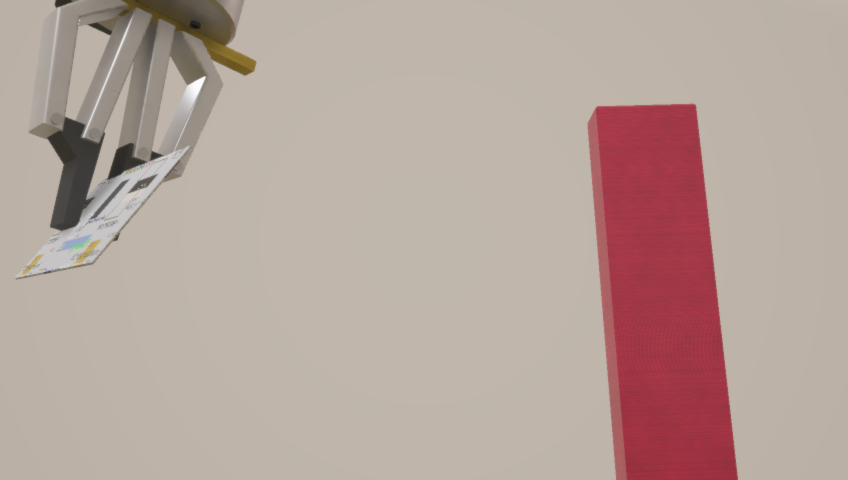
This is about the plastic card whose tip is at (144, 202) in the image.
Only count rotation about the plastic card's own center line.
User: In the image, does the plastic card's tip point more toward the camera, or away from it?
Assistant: Toward
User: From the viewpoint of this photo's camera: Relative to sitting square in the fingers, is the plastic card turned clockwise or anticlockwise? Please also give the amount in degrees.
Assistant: Clockwise, 24 degrees
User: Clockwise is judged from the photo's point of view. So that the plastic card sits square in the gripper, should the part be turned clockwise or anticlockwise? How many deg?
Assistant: Anticlockwise, 24 degrees
